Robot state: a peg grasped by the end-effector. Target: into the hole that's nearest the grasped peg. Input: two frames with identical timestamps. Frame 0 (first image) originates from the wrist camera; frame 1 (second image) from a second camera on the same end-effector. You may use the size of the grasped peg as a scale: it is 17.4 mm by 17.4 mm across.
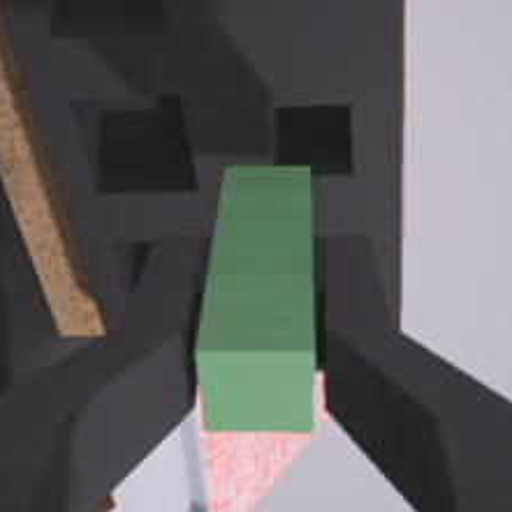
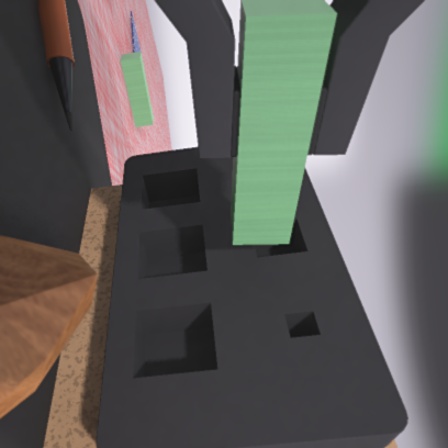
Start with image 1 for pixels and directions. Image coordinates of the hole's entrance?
(310, 142)
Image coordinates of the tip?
(268, 202)
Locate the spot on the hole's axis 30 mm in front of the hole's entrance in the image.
(300, 226)
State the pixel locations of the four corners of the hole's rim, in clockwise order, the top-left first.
(266, 107), (350, 104), (353, 175), (274, 177)
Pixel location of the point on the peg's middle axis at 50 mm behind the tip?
(258, 371)
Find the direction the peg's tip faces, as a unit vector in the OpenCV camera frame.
[0.03, -0.56, 0.83]
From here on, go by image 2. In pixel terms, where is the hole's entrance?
(277, 237)
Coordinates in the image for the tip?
(258, 227)
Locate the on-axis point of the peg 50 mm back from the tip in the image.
(281, 34)
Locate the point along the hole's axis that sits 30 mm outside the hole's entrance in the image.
(285, 159)
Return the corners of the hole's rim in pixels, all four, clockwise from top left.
(250, 224), (296, 218), (308, 251), (257, 257)
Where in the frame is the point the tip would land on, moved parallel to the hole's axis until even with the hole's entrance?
(257, 254)
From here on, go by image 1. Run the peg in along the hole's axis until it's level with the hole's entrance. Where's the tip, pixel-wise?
(274, 171)
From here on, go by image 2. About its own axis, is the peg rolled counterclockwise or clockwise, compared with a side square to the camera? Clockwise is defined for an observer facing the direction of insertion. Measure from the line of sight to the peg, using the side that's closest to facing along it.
Counterclockwise
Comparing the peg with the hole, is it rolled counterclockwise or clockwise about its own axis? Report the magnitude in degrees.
Clockwise, 4 degrees
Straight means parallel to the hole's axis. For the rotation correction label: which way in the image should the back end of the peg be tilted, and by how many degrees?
Left, 4°
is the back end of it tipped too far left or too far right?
right
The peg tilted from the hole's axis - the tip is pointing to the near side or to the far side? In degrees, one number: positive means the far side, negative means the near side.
-4
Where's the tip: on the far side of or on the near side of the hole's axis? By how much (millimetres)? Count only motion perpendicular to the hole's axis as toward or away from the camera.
Near side, 9 mm
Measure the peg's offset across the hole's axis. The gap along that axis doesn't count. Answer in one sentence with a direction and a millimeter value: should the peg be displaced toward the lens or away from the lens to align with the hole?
It should be displaced 9 mm away from the lens.
